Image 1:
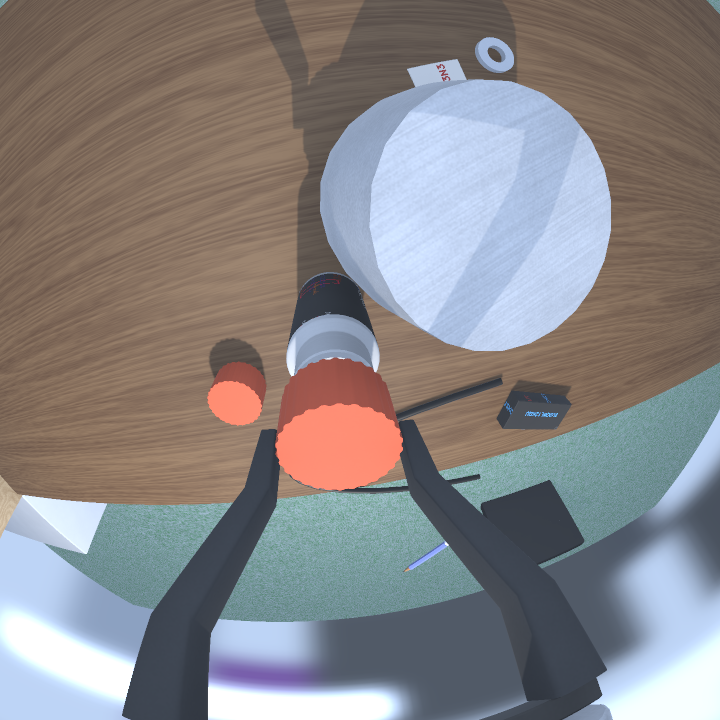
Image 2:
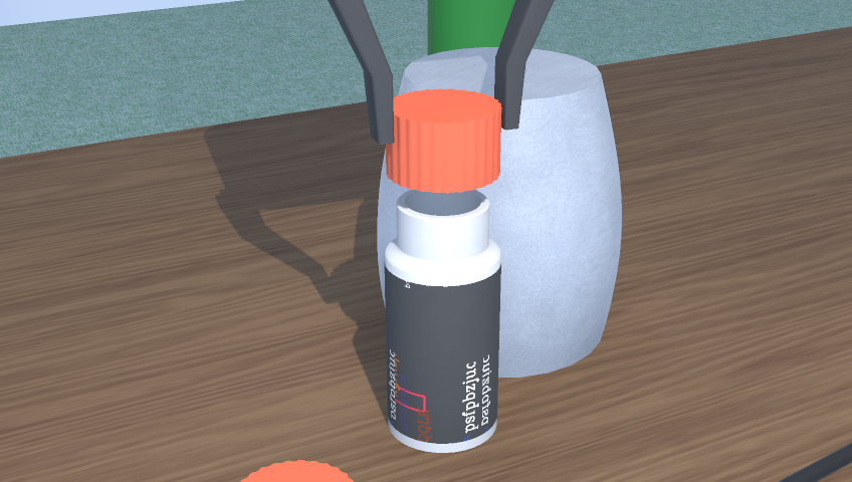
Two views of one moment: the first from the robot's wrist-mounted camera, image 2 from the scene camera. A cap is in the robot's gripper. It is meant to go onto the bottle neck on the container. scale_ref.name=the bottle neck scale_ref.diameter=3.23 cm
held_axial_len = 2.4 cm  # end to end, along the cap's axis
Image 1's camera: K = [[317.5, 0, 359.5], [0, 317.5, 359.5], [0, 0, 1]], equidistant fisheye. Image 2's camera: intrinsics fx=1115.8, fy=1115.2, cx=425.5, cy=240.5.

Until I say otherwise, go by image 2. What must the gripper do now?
It's lined up and straight, so push it straight on.
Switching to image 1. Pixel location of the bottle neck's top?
[334, 386]
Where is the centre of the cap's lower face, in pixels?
[336, 404]
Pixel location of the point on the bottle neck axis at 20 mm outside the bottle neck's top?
[337, 421]
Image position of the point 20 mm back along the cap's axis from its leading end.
[339, 444]
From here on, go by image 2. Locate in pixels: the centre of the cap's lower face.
[443, 172]
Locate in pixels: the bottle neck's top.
[443, 200]
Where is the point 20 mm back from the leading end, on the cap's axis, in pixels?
[443, 115]
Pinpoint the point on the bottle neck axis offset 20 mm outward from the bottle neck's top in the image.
[443, 146]
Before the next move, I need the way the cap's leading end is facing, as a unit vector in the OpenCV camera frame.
[0.00, 0.91, 0.41]
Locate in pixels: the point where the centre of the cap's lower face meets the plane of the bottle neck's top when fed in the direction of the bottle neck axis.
[443, 200]
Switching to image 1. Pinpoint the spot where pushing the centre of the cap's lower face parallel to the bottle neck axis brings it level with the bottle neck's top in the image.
[334, 386]
